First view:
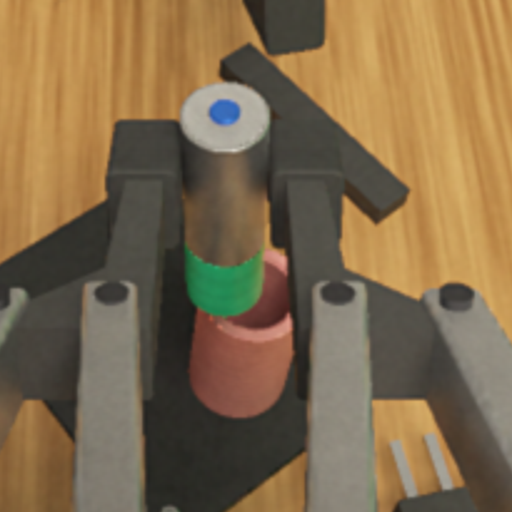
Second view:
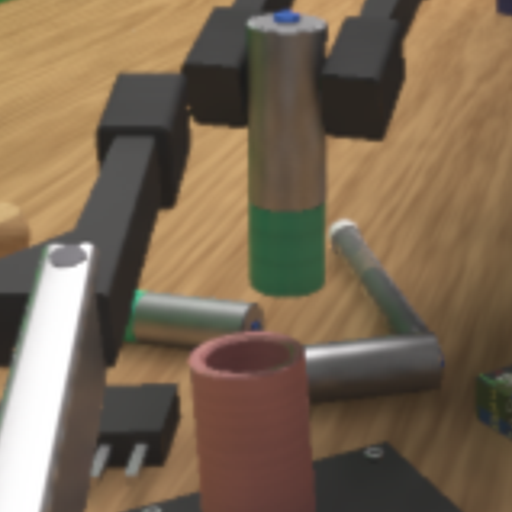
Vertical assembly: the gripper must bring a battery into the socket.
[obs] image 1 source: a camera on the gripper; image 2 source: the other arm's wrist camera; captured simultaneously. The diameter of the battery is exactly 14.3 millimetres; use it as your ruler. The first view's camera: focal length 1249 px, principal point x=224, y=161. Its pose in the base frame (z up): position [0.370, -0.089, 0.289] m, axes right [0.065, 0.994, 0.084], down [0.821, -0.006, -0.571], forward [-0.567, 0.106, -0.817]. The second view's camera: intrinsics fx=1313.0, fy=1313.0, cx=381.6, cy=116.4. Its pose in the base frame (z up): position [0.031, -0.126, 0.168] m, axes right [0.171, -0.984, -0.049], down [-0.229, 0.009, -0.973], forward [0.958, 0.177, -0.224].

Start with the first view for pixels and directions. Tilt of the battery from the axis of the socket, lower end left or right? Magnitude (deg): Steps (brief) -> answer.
Lower end at x=224, y=284
50 mm back along its center line: x=224, y=114
If it were straight, that would be at x=251, y=128
The difference has a component of 29.1 px left
At about 6.4 px/mm, that's 29.1 / 6.4 = 4.5 mm
Its rear end leans asin(4.5 / 50) = 5° that way, so its lower end points right
=> right, 5°

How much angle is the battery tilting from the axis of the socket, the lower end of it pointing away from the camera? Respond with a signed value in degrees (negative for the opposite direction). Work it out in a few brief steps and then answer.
If it were straight, the battery would be seen about 30° from end-on
It's seen about 32° from end-on
Its rear end leans 32 - 30 = 2° farther from the camera, so its lower end points closer to the camera
=> -2

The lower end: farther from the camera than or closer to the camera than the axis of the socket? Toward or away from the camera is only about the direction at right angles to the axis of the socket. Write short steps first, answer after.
The first view: lower end at x=224, y=284, socket at x=254, y=291
The second view: lower end at x=287, y=283, socket at x=247, y=353
Let g be the gap along the axis, d the offset away from the first view's camera, and s the offset to the right in the first view
s ≈ -5.9 mm
In the first view it looks 0.1 mm out along the axis: 0.49 g + 0.87 d + 0.02 s = 0.1
In the second view it looks 12.0 mm out along the axis: 0.92 g - 0.33 d + 0.2 s = 12.0
Solving: g = 12.0 mm, d = -6.5 mm
=> closer
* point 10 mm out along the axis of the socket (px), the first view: x=259, y=266
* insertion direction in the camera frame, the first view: [-0.08, 0.57, 0.82]
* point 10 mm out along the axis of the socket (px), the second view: x=243, y=302
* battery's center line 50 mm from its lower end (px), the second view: x=287, y=21
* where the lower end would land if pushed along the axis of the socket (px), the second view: x=291, y=343
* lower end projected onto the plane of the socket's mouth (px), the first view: x=219, y=314

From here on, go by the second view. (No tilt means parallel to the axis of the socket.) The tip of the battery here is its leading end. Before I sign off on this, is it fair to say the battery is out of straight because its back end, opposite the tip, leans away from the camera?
No

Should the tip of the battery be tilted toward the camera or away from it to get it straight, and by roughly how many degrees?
Toward the camera, 4°
